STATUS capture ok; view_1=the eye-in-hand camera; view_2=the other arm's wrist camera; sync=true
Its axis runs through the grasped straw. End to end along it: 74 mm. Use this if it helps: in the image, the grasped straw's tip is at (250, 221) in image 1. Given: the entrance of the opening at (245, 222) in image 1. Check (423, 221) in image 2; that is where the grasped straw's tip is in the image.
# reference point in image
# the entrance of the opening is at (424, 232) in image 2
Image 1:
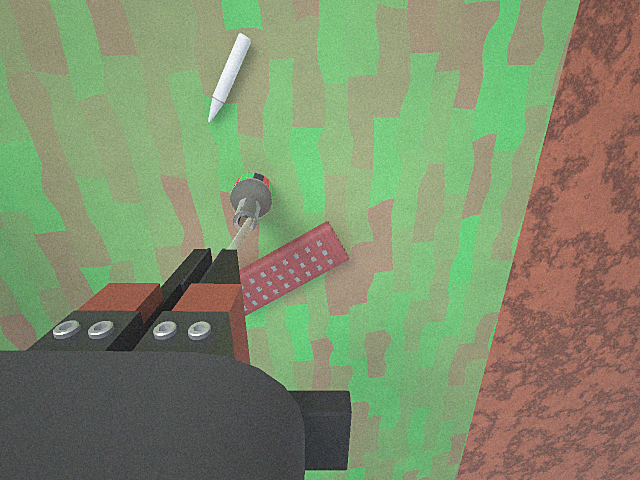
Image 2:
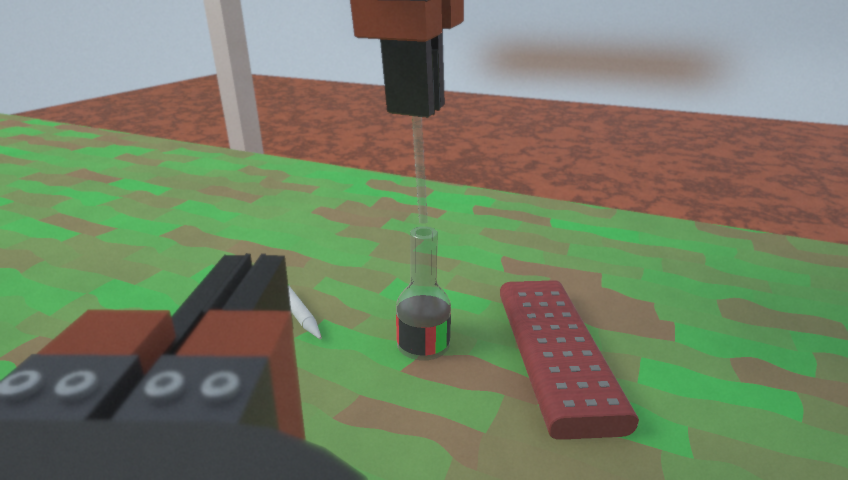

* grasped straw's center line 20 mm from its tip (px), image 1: (242, 233)
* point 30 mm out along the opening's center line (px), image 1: (239, 241)
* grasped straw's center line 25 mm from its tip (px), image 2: (420, 181)
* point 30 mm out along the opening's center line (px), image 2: (424, 180)
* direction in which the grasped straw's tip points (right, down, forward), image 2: [0.05, 0.83, 0.55]
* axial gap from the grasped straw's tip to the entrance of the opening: 4.4 mm
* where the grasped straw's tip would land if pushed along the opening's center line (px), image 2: (423, 228)
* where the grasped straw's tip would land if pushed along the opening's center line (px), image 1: (250, 218)

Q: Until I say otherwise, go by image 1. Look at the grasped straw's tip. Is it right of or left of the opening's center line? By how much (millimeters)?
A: 2.9 mm right

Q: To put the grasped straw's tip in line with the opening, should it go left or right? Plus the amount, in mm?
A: 2.9 mm left

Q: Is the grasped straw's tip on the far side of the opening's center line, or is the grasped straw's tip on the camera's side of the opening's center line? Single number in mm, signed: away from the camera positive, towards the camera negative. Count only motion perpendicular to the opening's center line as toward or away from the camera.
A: -3.4

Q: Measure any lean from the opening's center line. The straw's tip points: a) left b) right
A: b

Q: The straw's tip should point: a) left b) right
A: a
